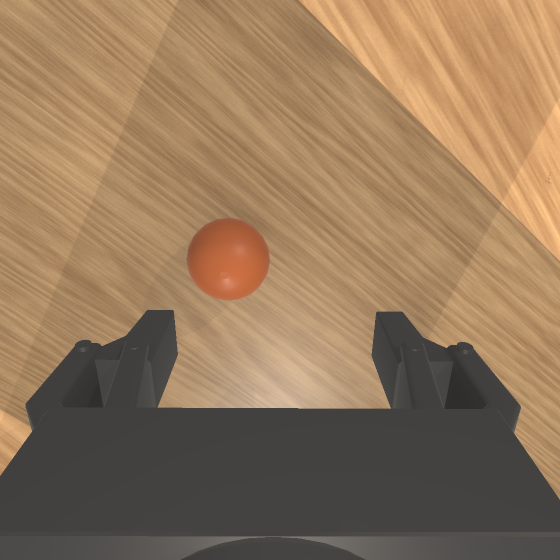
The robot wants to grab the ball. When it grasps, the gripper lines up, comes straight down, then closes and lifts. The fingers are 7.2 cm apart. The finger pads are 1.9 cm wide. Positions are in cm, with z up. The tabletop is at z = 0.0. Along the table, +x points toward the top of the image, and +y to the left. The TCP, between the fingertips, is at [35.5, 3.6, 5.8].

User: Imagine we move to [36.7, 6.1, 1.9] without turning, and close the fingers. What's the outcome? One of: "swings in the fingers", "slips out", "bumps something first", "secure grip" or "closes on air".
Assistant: secure grip

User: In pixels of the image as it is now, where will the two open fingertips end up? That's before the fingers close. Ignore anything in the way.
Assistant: [135, 264] and [302, 265]
